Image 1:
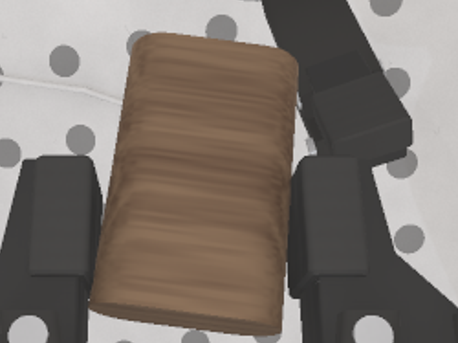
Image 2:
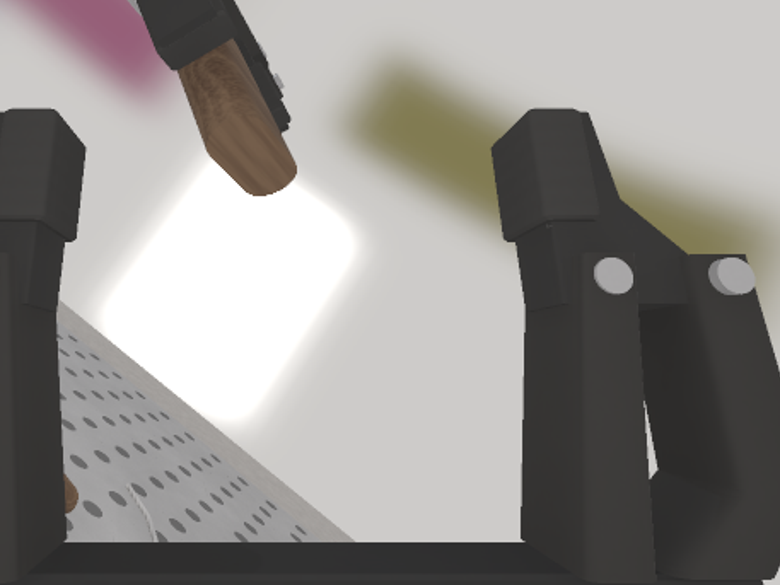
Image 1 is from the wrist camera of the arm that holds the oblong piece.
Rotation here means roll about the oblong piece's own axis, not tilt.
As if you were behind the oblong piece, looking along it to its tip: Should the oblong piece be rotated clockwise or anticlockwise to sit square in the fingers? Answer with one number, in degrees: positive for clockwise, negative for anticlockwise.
-3
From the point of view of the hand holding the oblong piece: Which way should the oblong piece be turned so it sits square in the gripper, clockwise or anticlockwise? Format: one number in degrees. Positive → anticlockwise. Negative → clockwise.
3
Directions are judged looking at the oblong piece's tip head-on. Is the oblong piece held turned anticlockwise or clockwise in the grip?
Anticlockwise
